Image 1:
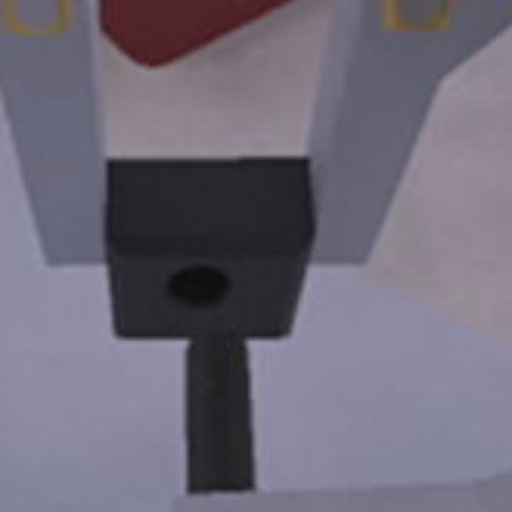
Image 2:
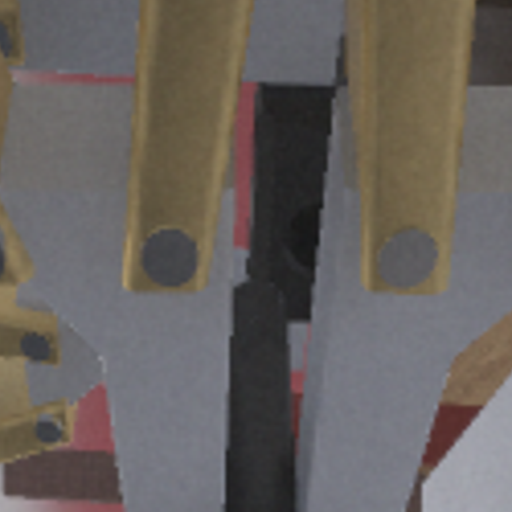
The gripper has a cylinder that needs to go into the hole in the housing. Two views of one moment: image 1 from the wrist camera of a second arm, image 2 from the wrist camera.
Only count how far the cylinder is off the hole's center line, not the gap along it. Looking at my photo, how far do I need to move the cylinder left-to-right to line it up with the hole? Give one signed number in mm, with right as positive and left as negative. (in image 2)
+9.0 mm
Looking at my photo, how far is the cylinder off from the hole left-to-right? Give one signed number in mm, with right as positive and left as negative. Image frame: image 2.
-9.0 mm
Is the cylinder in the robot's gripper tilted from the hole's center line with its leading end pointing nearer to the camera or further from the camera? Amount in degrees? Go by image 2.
0°
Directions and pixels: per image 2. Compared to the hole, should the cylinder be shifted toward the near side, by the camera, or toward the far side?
Toward the far side, 2.7 mm.
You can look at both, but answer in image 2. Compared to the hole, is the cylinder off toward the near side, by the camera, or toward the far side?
Toward the near side, 2.7 mm.
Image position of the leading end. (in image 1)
(215, 329)
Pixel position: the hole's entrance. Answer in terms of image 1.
(198, 288)
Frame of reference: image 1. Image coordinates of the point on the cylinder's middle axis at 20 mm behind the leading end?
(220, 471)
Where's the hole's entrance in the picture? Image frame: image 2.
(321, 241)
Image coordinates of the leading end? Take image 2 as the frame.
(254, 296)
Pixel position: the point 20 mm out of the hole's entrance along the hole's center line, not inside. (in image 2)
(328, 342)
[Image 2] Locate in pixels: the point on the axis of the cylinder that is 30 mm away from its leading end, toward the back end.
(258, 468)
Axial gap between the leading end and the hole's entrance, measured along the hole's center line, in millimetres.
13.6 mm
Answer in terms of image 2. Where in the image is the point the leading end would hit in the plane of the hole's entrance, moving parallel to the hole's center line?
(252, 229)
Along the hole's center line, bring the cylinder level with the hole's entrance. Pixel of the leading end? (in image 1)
(213, 245)
